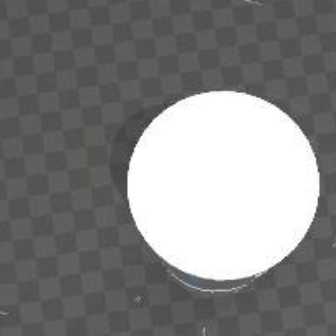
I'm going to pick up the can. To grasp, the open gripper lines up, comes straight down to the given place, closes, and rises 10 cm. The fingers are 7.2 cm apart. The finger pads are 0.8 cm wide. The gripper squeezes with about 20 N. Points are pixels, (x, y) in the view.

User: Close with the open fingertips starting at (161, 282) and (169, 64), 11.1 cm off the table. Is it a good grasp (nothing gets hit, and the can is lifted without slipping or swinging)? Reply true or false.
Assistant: false
